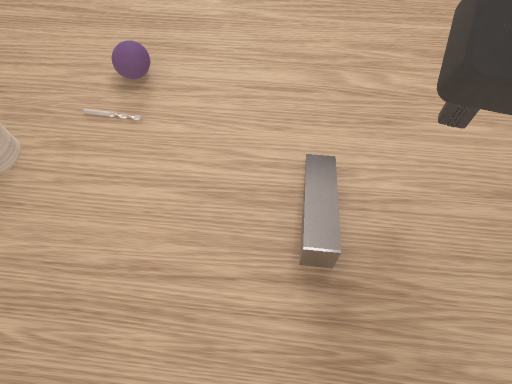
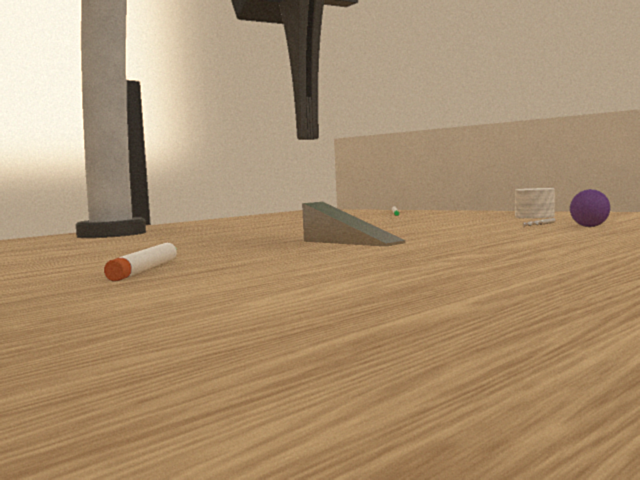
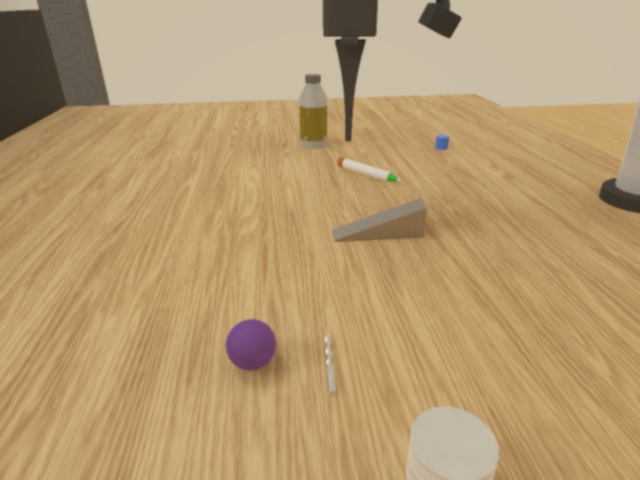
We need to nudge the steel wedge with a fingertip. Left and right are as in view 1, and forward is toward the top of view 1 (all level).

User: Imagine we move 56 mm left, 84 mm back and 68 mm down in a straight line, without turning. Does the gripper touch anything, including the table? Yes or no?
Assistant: No
